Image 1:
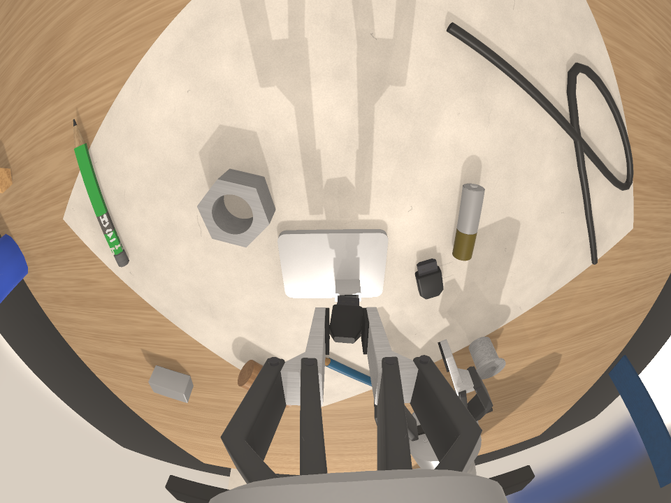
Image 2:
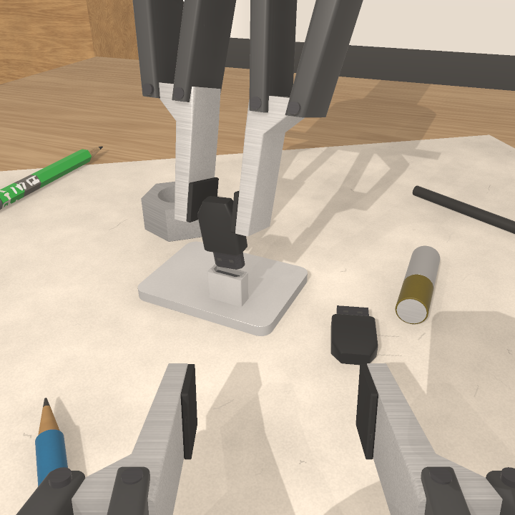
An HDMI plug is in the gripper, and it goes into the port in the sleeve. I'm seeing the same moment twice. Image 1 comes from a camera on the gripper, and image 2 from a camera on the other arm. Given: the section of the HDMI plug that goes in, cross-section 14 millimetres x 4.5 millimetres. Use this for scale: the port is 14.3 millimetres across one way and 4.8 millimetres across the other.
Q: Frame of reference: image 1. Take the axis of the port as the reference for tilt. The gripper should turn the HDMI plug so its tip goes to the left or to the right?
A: So the tip goes to the left.
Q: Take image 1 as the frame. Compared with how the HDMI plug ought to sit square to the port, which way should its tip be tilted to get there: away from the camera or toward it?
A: Away from the camera
